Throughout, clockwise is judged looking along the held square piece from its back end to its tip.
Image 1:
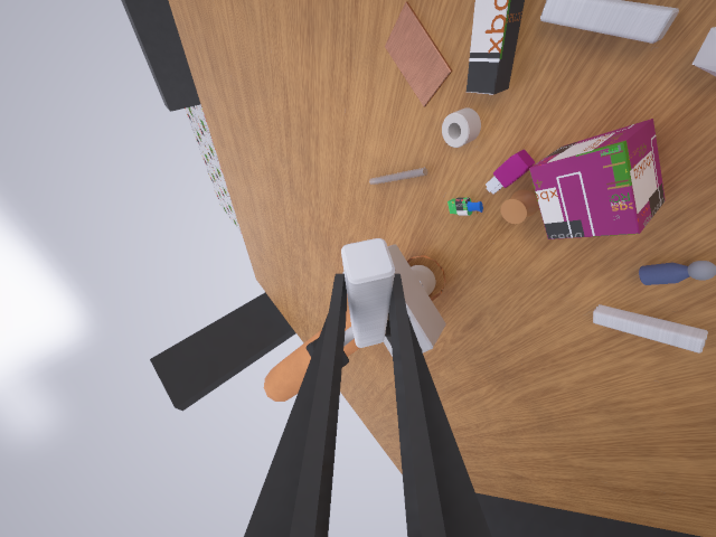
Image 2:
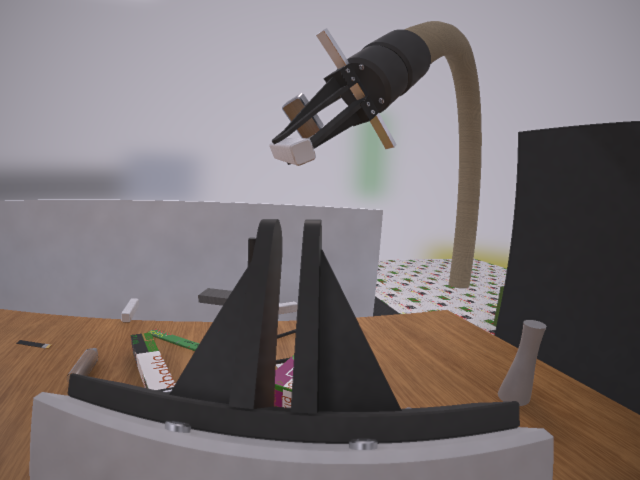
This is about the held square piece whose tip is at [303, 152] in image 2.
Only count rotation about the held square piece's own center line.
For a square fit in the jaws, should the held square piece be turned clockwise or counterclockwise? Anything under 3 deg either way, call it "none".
Clockwise
